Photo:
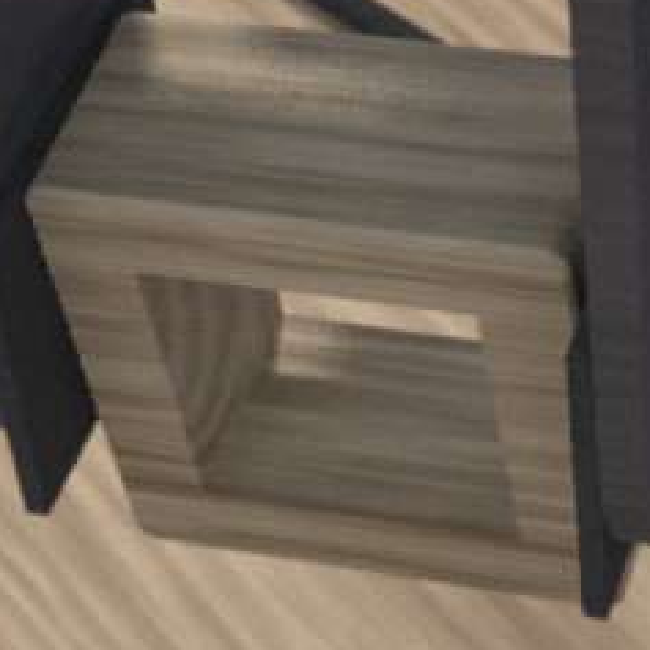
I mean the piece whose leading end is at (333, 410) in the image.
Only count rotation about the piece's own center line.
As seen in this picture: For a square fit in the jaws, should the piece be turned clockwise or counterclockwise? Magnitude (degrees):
clockwise, 3°
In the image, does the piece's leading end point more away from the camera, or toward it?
toward
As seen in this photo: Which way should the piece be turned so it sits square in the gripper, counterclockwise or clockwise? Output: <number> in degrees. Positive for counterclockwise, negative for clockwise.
-3
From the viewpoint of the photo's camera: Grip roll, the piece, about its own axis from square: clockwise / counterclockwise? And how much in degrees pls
counterclockwise, 3°
